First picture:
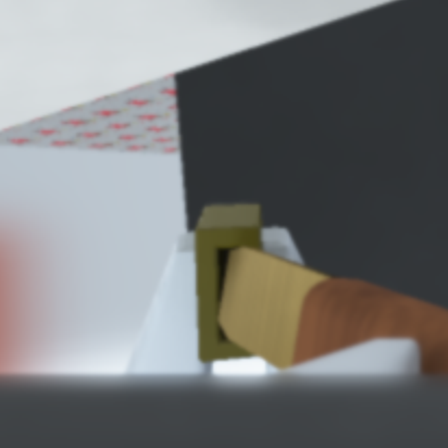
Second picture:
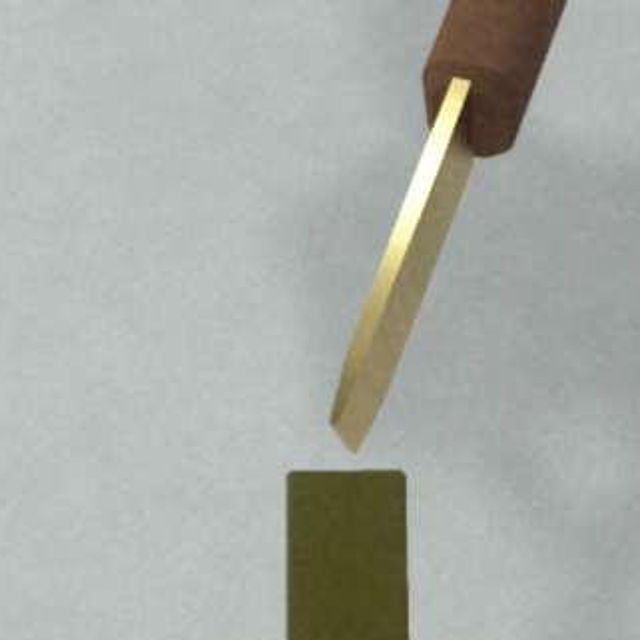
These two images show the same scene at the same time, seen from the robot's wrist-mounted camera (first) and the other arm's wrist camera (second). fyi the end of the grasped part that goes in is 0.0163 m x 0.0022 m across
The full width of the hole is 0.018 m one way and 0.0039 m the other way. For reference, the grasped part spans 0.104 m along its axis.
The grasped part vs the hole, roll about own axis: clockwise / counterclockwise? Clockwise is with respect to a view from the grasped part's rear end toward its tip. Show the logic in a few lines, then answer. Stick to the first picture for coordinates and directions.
Across its tip, its midline runs from [221, 320] to [232, 250]
Matched to the hole, that would run from [228, 320] to [225, 251]
So it's rolled about 12° clockwise
Answer: Clockwise
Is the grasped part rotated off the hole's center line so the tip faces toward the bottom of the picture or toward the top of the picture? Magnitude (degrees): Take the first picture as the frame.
Down, 2 degrees
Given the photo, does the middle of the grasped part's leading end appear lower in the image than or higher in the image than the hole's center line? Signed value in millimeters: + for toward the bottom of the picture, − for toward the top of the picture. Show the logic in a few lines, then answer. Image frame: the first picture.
Tip at [227, 285], hole at [229, 294]
Gap along the axis ≈ 5.5 mm
Pushed straight in, it lands at [228, 278]
Its miss has a component of 15.8 px toward the top of the picture
Scale that way ≈ 5.11 px/mm
Offset = 15.8 / 5.11 = 3.1 mm
Answer: -3.1
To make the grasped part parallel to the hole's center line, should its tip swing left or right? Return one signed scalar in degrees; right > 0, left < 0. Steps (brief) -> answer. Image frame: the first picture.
Tip at [227, 285]
30 mm back along its center line: [291, 316]
If it were straight, that would be at [218, 333]
The difference has a component of 73.2 px right
At about 6.74 px/mm, that's 73.2 / 6.74 = 10.9 mm
Its rear end leans asin(10.9 / 30) = 21° that way, so its tip points left
Answer: 21
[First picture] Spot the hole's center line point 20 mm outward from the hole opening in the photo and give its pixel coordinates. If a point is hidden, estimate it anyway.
[224, 324]
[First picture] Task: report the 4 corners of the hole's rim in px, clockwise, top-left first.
[217, 248], [238, 247], [241, 339], [220, 341]
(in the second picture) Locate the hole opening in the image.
[345, 482]
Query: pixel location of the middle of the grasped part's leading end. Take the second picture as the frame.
[343, 439]
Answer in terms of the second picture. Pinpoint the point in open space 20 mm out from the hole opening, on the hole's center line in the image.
[343, 314]
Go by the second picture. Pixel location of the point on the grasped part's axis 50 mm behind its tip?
[479, 84]
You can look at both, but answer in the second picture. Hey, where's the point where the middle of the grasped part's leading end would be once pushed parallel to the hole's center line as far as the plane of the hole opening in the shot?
[343, 485]
